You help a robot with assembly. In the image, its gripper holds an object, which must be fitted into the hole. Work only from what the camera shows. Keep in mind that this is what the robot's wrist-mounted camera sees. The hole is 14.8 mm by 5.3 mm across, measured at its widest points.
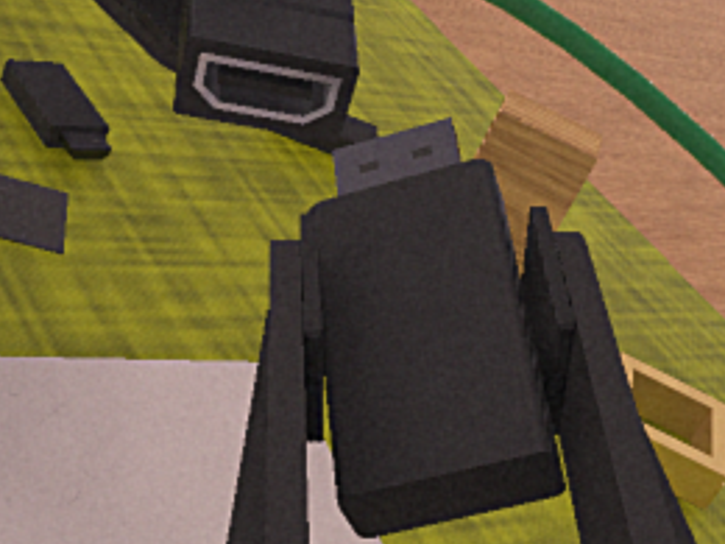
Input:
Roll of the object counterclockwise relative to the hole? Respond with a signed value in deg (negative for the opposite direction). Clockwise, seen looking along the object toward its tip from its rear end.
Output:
32

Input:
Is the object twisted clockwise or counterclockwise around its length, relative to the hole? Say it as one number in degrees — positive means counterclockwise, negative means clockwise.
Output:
32

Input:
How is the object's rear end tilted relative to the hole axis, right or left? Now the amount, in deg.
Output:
Right, 2°

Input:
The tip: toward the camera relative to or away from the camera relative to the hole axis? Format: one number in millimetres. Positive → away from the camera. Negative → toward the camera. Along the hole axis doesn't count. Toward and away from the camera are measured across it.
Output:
3

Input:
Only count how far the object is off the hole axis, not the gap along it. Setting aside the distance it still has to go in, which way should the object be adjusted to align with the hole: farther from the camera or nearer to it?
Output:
Nearer

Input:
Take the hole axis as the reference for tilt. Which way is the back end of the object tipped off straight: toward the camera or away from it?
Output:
The back end is tipped away from the camera.

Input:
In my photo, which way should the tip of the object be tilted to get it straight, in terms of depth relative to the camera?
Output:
Away from the camera

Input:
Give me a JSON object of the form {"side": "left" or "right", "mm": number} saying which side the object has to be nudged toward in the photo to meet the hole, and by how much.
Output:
{"side": "left", "mm": 15}

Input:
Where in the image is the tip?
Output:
(396,145)

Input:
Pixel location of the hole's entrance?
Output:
(265,90)

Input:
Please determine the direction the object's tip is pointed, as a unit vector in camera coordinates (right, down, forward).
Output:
[-0.08, -0.79, 0.61]

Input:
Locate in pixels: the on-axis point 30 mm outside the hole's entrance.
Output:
(266,257)

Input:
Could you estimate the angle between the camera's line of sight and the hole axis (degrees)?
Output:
34°

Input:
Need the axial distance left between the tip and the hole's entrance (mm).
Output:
8 mm

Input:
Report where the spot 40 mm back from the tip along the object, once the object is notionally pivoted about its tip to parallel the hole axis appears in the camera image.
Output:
(426,398)

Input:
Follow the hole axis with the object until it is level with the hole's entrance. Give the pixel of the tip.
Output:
(391,106)
